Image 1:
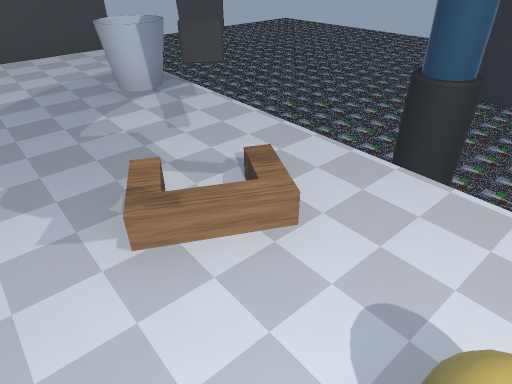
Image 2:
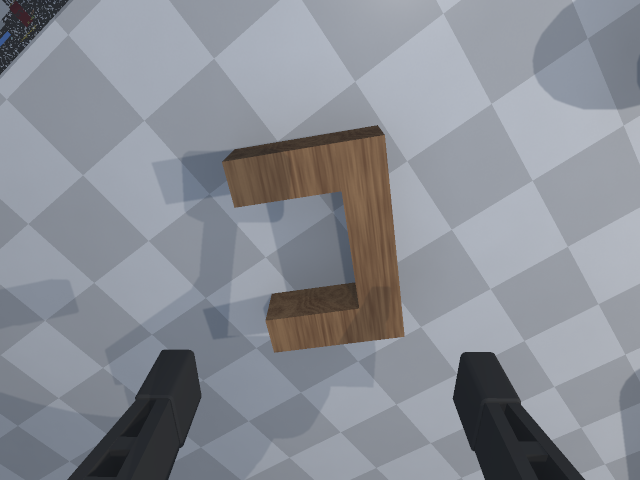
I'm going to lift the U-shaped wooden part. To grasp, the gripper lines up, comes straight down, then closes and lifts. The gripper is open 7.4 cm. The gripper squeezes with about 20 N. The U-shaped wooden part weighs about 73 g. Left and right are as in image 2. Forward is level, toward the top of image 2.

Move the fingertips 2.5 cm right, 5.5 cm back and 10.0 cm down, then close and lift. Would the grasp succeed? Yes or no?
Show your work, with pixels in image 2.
Open fingertips: [305, 321] and [434, 321]
Their height above the table: 1.2 cm
Way in: a finger hits the U-shaped wooden part at [301, 323].
Answer: No
